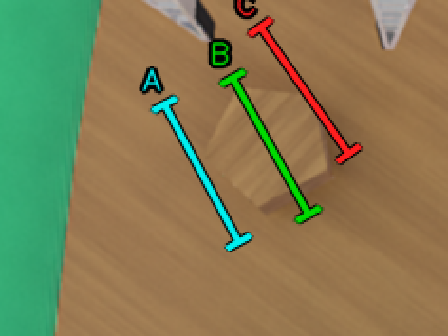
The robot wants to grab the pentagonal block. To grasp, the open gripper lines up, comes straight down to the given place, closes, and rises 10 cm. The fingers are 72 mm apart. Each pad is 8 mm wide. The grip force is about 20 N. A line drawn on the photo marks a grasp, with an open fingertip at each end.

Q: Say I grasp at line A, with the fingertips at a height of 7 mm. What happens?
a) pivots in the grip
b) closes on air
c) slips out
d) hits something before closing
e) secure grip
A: b
